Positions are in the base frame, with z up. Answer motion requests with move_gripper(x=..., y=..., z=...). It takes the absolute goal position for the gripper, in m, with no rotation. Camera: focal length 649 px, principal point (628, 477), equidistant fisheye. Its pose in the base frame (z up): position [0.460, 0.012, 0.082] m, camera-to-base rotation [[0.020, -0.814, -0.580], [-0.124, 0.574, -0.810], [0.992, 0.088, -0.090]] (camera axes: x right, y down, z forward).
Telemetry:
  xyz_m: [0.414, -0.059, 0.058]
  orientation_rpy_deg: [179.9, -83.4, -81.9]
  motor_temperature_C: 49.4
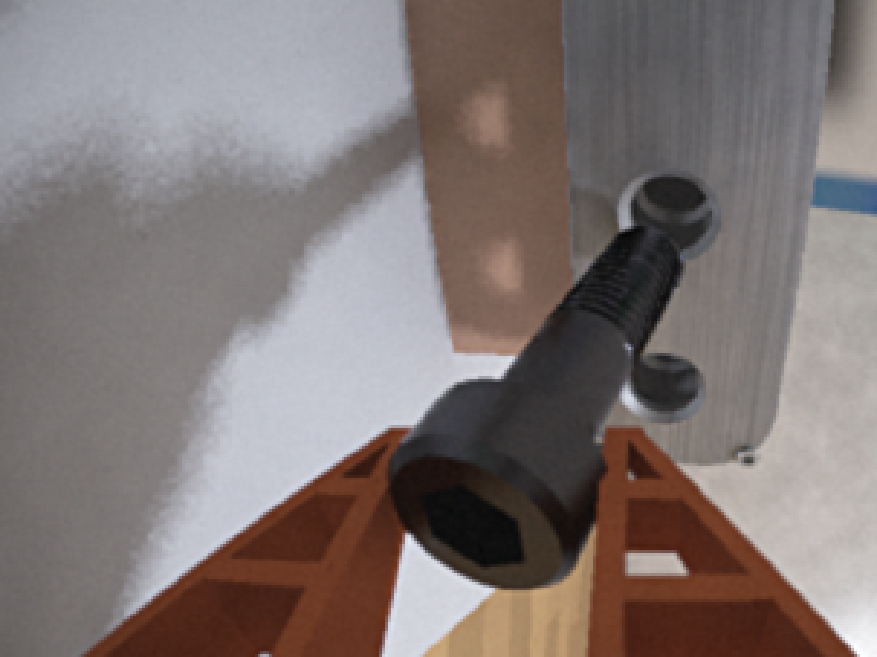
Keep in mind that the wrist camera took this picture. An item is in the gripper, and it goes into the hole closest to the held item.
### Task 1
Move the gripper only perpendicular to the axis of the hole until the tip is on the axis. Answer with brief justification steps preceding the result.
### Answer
Now at [0.414, -0.059, 0.058]
Move by [0.005, 0.001, 0.003]
x: 0.414 + 0.005 = 0.419
y: -0.059 + 0.001 = -0.058
z: 0.058 + 0.003 = 0.061
So: move_gripper(x=0.419, y=-0.058, z=0.061)
